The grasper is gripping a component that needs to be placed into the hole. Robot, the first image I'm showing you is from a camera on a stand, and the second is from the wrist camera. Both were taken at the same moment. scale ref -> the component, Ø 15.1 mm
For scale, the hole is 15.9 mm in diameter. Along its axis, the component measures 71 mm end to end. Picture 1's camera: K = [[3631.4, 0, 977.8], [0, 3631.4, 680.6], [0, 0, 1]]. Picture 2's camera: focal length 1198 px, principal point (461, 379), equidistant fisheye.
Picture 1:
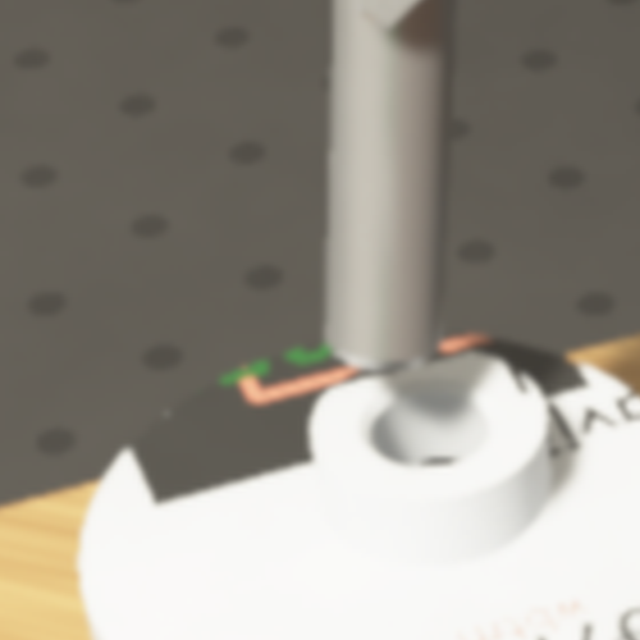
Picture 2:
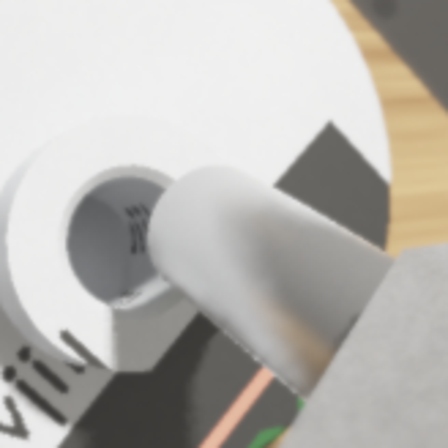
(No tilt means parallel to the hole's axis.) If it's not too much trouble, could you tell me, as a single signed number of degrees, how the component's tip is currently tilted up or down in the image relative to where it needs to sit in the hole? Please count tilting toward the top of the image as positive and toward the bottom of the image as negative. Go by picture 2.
+20°
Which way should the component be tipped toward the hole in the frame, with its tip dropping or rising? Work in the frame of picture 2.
dropping
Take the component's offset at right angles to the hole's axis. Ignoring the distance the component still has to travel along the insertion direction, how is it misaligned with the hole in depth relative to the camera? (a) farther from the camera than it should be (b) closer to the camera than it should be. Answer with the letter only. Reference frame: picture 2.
a
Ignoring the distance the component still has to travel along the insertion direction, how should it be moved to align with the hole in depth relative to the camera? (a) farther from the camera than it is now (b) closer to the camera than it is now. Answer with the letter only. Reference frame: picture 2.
b
